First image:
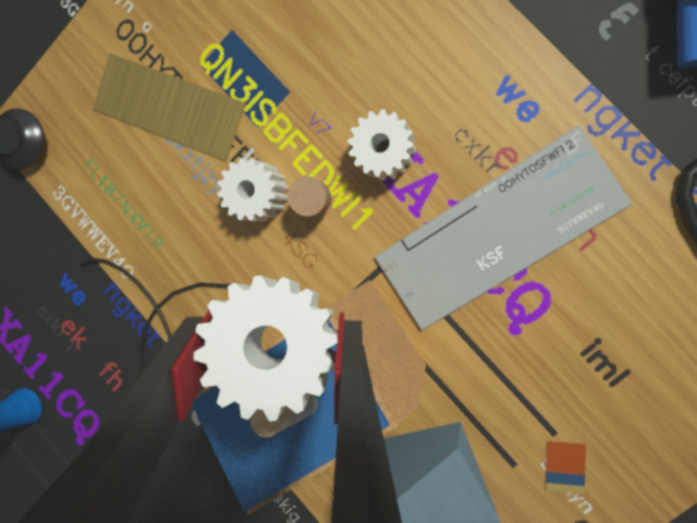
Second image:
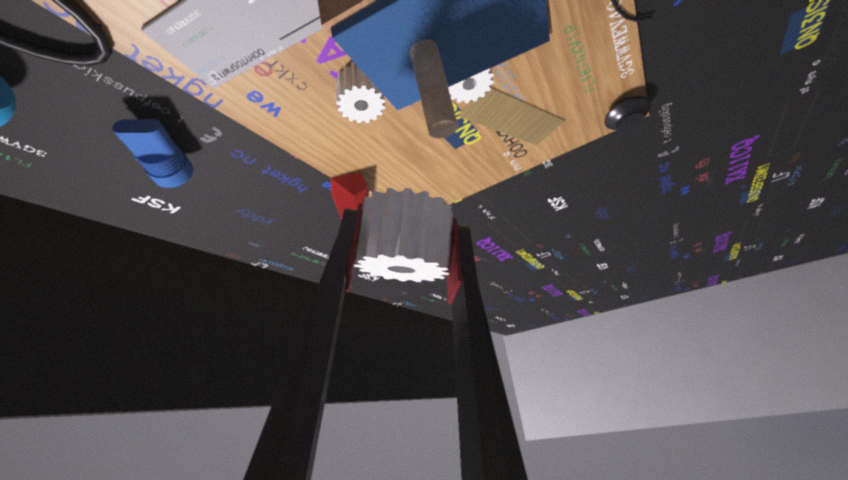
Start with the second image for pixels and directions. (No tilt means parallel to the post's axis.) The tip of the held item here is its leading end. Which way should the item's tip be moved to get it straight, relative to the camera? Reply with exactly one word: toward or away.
toward

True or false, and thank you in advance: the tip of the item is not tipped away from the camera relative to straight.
False

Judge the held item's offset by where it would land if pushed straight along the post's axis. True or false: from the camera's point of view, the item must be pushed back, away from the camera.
False

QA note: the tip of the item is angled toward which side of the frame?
Right

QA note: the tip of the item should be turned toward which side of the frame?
Left

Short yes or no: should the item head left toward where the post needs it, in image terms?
No
